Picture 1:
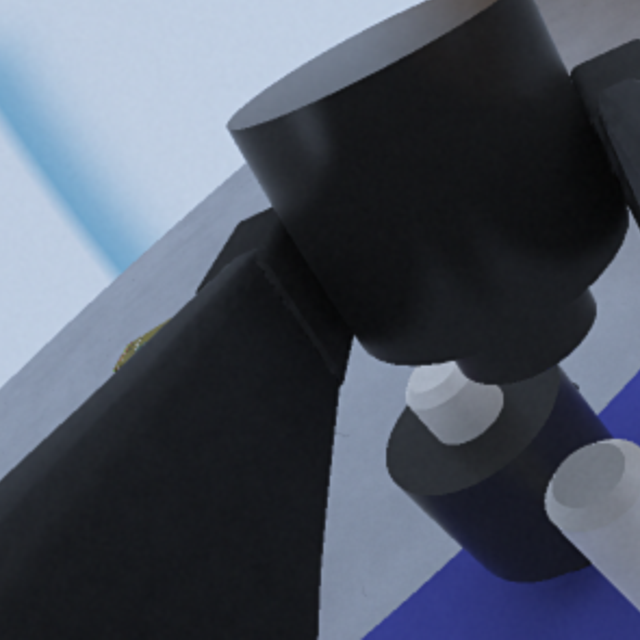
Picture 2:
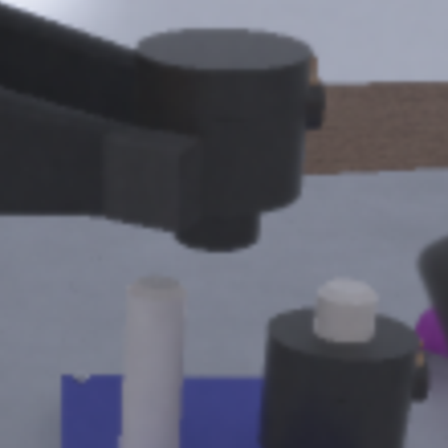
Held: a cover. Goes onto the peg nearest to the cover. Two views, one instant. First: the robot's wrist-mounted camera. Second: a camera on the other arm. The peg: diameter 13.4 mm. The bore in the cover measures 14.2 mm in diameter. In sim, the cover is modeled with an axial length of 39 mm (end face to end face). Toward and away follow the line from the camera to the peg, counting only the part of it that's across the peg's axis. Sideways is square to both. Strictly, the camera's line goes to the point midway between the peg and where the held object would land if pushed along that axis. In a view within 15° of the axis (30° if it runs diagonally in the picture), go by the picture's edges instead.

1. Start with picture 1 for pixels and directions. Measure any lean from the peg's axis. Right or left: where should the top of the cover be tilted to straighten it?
left
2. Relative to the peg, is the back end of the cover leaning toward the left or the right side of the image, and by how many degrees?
Toward the right side, 6 degrees
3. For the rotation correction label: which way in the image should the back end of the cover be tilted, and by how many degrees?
Left, 6°
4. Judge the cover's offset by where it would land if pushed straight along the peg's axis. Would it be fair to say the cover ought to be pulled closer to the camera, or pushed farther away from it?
pulled
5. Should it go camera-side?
Yes.
